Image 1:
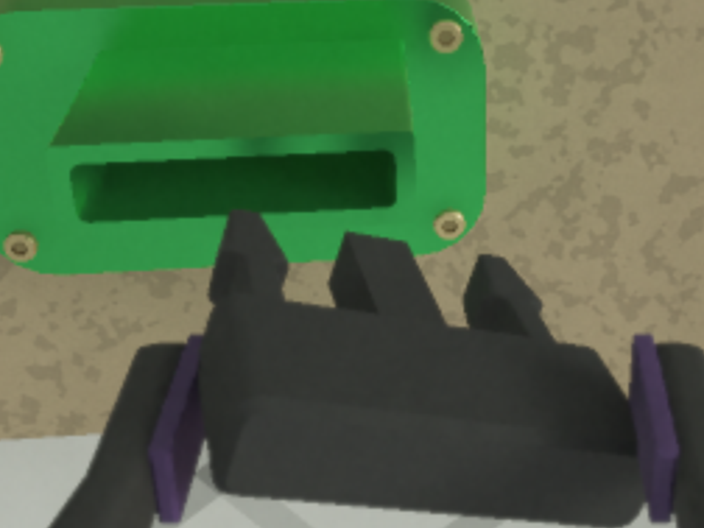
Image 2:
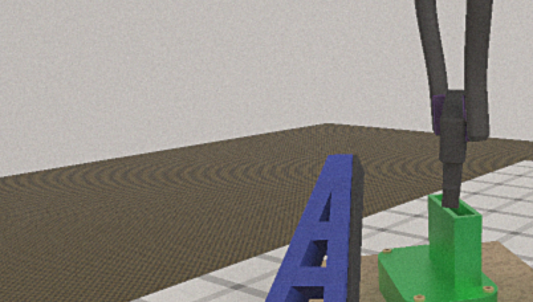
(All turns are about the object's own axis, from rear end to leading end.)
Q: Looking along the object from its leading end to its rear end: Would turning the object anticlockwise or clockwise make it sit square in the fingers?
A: Clockwise
